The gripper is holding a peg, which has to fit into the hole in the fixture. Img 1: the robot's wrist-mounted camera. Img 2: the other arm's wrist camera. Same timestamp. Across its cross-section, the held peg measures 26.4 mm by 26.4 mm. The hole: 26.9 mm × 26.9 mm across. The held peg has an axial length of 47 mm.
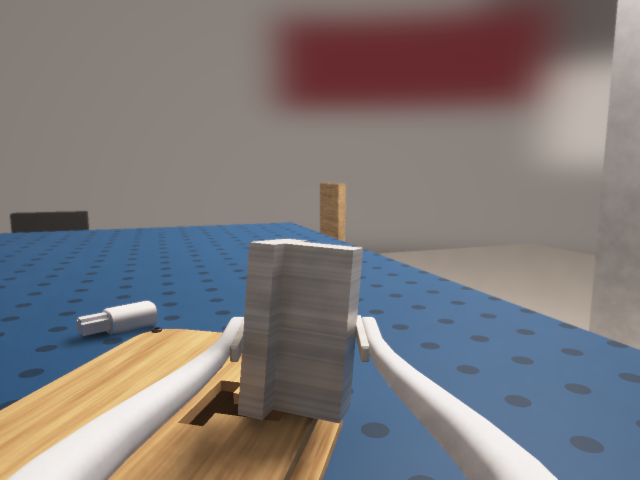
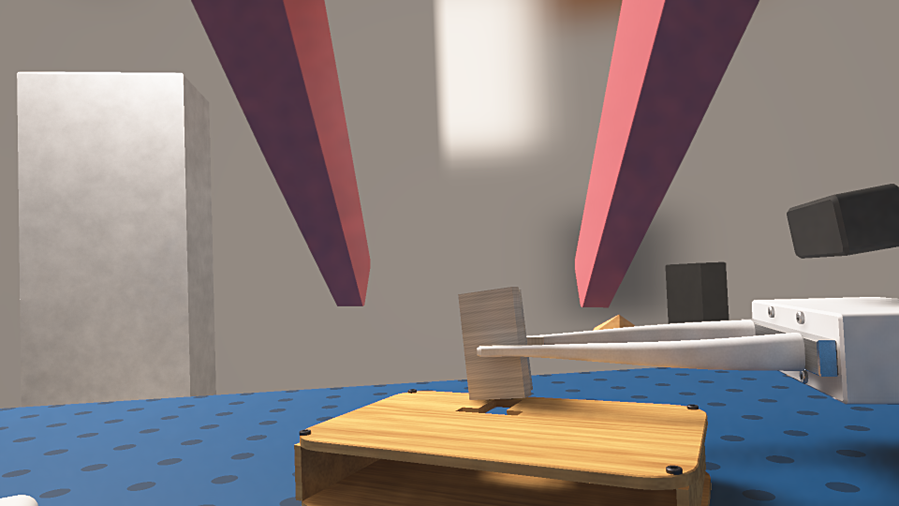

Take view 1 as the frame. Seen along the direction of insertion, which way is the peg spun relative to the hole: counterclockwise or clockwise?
It's spun clockwise.
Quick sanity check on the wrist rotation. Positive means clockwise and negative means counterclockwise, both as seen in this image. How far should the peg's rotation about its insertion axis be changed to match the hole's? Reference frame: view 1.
-3.9°
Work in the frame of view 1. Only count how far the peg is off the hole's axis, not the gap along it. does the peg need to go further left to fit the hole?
yes
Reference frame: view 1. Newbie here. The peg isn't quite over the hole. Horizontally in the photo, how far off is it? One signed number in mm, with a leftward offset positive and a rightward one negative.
-16.7 mm
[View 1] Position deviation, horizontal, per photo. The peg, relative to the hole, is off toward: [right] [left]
Right
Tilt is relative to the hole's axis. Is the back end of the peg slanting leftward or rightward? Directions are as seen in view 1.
It slants rightward.
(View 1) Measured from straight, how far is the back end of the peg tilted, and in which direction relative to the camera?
4.4°, away from the camera
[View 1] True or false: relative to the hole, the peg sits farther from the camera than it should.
False
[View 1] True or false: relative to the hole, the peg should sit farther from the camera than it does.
True
